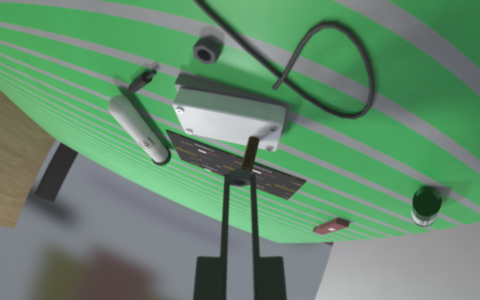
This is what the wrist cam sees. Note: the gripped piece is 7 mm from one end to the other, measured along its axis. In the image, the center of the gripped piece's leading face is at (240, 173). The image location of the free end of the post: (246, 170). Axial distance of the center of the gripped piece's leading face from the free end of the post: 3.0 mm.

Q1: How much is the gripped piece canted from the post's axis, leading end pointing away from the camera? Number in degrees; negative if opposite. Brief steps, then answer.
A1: If it were straight, the gripped piece would be seen about 72° from end-on
It's seen about 66° from end-on
Its back end leans 72 - 66 = 6° nearer to the camera, so its leading end points further from the camera
=> 6
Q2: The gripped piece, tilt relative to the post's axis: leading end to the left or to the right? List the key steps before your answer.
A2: Leading end at (240, 173)
10 mm back along its center line: (240, 187)
If it were straight, that would be at (236, 187)
The difference has a component of 3.8 px to the right
At about 1.6 px/mm, that's 3.8 / 1.6 = 2.4 mm
Its back end leans asin(2.4 / 10) = 14° that way, so its leading end points to the left
=> left
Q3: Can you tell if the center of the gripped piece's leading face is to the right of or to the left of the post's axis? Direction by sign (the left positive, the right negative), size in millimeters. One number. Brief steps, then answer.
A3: Leading end at (240, 173), post at (246, 170)
Gap along the axis ≈ 3.0 mm
Pushed straight on, it lands at (241, 168)
Its miss has a component of 5.3 px to the left
Scale that way ≈ 1.56 px/mm
Offset = 5.3 / 1.56 = 3.4 mm
=> 3.4
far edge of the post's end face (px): (245, 171)
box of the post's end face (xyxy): [240, 167, 252, 172]
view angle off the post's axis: 71°
